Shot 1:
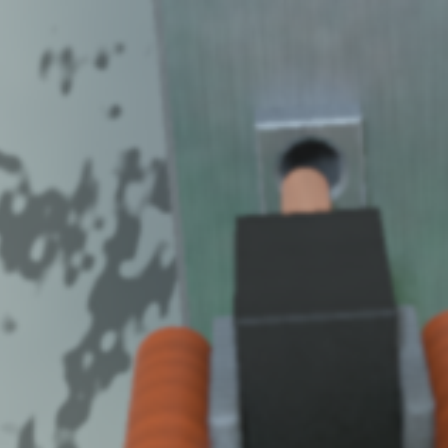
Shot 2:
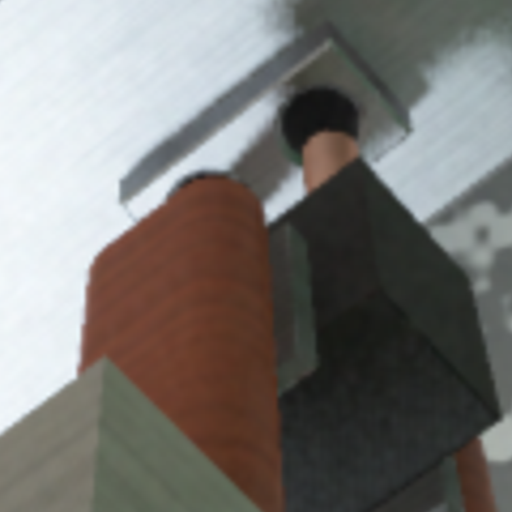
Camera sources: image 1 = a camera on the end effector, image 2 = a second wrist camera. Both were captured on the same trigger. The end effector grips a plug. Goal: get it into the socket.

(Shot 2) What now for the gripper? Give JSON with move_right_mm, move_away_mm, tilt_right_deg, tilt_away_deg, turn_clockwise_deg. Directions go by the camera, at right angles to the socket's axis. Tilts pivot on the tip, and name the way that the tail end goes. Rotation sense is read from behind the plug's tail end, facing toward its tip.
{"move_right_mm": -0.5, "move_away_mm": -0.6, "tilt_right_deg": 0, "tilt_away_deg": 0, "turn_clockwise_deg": 0}
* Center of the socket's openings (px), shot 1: (314,223)
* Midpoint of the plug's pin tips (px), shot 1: (308,243)
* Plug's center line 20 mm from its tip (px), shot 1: (314,334)
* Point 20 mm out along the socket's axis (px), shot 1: (321,310)
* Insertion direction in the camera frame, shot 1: [-0.01, -0.35, 0.94]
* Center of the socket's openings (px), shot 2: (265,170)
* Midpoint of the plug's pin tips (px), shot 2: (273,201)
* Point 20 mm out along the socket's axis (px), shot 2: (271,280)
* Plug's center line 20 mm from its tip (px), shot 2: (281,317)
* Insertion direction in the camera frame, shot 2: [-0.01, -0.35, 0.94]
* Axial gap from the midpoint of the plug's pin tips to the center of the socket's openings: 5 mm
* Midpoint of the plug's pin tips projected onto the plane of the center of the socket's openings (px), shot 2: (272,176)
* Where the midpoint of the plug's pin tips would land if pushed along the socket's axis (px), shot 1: (306,223)
